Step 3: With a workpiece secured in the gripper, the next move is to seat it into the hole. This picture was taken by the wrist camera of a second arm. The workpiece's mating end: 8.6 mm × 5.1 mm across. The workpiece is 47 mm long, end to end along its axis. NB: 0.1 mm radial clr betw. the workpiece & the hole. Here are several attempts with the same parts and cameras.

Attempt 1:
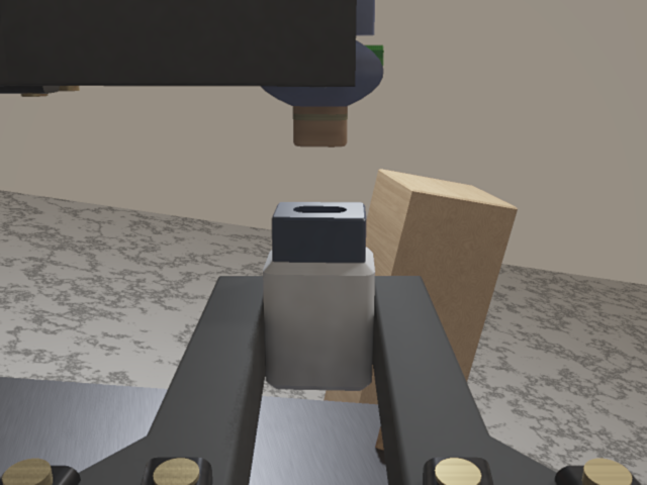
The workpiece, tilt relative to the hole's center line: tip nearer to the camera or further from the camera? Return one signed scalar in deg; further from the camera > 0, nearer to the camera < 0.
0

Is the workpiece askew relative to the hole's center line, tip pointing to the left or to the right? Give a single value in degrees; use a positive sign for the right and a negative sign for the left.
0

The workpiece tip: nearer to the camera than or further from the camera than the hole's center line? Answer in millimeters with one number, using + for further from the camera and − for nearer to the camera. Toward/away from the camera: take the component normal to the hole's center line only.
0.0
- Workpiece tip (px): (320, 145)
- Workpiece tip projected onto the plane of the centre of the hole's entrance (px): (320, 209)

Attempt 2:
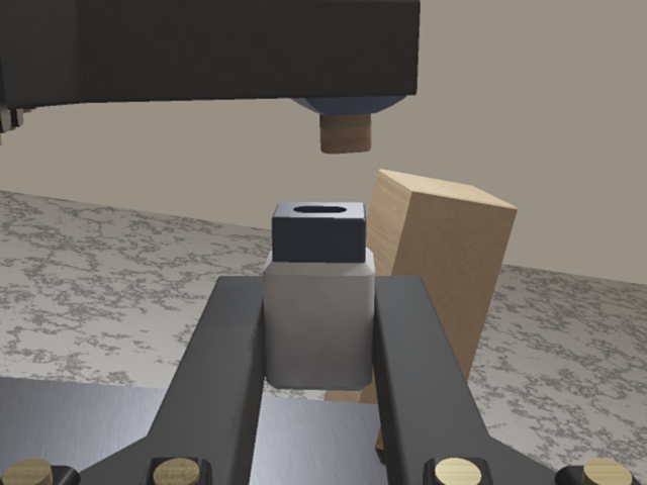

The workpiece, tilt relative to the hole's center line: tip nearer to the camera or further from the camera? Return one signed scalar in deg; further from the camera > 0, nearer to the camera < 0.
0

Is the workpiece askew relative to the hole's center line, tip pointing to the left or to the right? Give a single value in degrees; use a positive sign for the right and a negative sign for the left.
2

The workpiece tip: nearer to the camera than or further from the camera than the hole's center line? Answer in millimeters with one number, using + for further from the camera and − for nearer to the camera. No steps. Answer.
5.9
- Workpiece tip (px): (345, 151)
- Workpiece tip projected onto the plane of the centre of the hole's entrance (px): (345, 201)

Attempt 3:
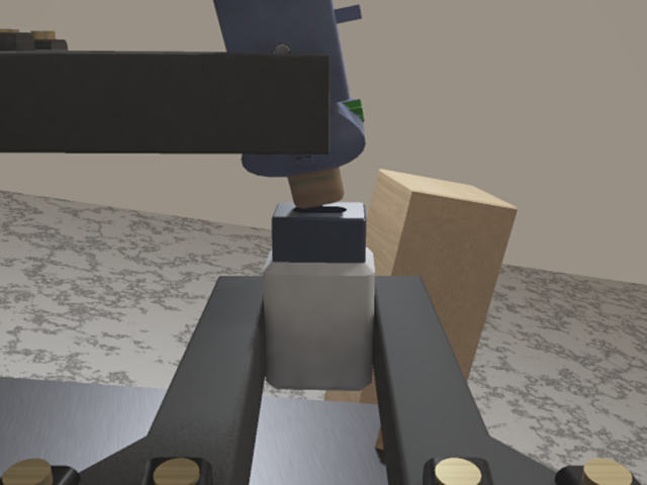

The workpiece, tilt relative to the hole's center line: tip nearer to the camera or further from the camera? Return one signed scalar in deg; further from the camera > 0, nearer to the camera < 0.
12

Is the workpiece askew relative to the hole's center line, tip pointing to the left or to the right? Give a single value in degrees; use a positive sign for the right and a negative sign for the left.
12

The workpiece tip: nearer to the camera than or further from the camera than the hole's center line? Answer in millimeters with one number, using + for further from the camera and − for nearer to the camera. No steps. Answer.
2.0
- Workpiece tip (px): (319, 199)
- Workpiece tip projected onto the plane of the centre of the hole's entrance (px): (319, 206)

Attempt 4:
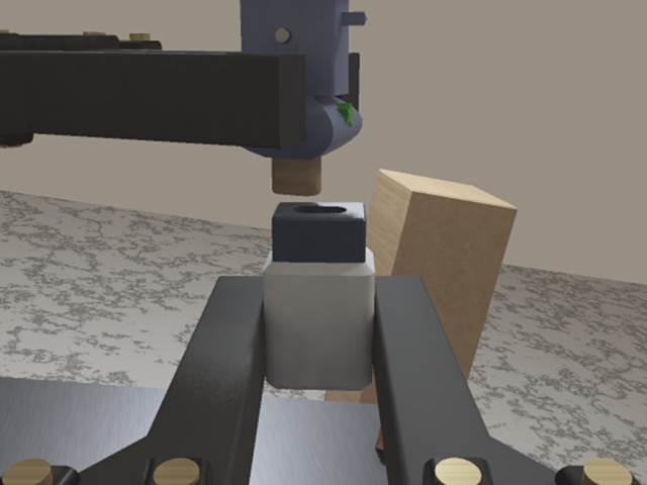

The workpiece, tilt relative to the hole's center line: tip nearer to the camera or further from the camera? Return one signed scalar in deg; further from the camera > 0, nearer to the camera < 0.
0

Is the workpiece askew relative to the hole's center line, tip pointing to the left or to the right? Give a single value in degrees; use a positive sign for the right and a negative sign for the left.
0

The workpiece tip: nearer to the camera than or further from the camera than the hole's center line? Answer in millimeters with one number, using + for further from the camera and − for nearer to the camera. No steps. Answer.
6.8
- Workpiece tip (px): (296, 192)
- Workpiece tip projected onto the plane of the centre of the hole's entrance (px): (296, 200)

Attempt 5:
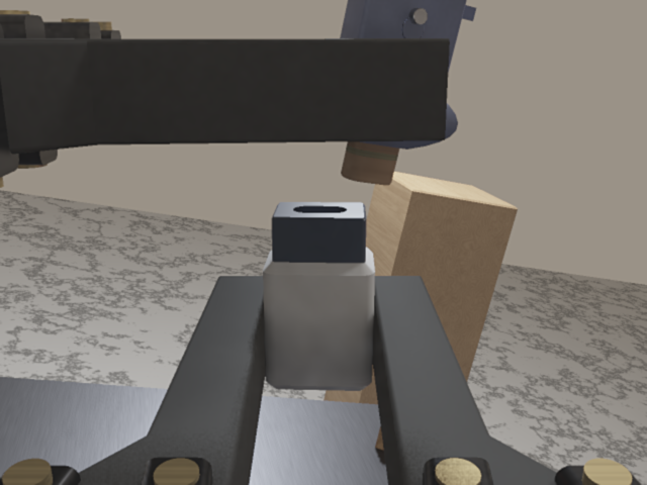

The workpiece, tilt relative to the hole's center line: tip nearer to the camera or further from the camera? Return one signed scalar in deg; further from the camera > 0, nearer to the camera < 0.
0

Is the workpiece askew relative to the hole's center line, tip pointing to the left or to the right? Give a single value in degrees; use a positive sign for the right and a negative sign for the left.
-12
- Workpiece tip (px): (365, 179)
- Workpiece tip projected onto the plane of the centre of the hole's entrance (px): (365, 209)

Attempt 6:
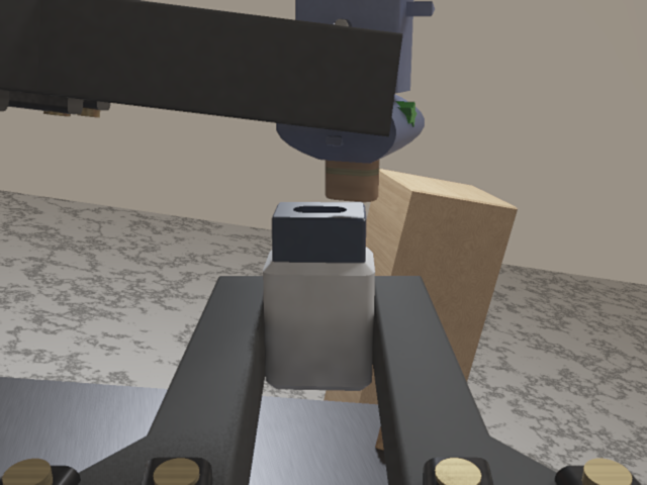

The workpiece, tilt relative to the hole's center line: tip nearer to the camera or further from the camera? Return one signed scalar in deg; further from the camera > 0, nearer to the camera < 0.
0

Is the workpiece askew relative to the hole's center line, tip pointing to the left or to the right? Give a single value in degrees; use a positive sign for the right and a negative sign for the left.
0

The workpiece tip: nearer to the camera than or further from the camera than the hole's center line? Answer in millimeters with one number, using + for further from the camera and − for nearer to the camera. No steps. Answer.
-2.3
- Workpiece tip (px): (351, 198)
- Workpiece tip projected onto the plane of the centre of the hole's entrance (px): (351, 213)

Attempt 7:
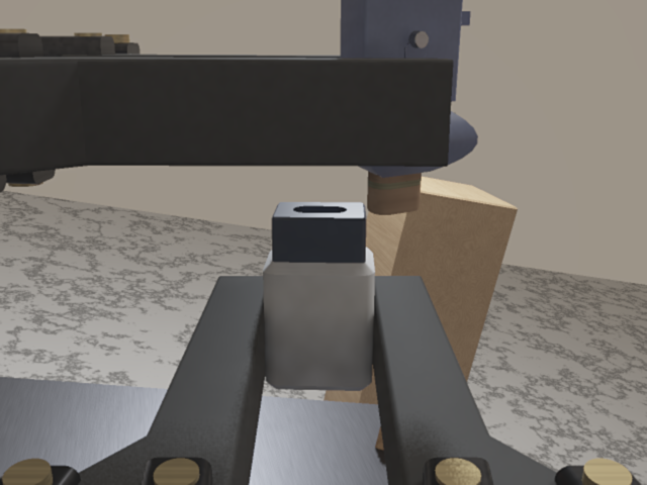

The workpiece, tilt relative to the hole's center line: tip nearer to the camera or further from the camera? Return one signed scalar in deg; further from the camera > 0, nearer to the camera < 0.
4

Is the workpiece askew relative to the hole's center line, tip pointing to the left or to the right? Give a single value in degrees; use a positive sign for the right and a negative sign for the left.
0

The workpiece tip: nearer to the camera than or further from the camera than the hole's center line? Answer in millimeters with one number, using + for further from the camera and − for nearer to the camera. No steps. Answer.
-3.8
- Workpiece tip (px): (393, 209)
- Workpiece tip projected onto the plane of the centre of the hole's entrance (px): (393, 216)
